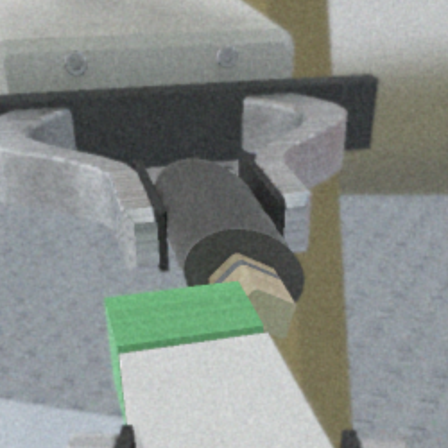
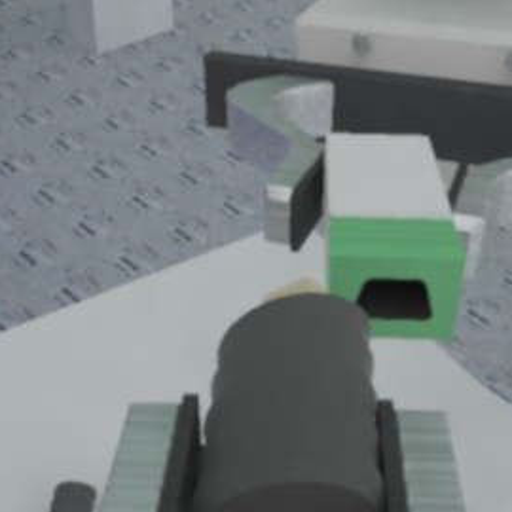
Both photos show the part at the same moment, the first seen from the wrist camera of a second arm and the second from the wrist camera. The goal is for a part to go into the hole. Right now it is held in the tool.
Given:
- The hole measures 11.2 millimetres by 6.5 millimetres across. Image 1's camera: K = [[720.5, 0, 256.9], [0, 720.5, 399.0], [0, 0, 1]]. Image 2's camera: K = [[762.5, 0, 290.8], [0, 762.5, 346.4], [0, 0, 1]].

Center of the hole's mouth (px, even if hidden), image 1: (175, 331)
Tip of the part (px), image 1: (265, 313)
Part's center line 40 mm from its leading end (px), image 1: (204, 200)
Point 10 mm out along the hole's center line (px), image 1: (161, 296)
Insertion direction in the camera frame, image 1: [0.29, 0.60, -0.75]
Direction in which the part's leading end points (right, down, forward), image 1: [0.28, 0.61, -0.74]
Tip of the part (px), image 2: (295, 302)
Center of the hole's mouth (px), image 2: (393, 299)
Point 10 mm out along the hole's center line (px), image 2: (399, 342)
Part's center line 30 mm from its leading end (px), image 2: (286, 455)
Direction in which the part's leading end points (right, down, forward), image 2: [0.04, -0.59, 0.81]
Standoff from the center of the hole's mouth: 1.4 mm
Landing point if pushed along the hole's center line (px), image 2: (295, 296)
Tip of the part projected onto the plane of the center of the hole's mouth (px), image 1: (268, 318)
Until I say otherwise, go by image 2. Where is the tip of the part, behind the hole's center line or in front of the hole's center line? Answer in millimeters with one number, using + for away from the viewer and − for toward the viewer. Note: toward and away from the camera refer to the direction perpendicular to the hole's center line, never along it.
-1.5
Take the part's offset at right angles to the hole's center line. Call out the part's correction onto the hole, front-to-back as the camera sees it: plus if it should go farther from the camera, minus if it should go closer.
+1.5 mm
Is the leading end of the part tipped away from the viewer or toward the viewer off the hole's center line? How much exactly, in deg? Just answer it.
Away, 1°
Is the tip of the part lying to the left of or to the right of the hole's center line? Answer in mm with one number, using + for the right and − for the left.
-13.6
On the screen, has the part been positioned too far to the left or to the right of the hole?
It has been positioned too far to the left.
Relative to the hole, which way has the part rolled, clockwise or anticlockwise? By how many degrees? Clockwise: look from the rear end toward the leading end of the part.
Anticlockwise, 30°
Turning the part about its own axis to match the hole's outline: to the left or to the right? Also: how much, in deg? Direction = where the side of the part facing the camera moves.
Right, 30°
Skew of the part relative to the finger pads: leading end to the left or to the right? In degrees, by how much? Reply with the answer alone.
Right, 1°
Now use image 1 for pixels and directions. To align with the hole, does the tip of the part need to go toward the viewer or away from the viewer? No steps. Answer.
Toward
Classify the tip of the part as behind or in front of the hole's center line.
Behind
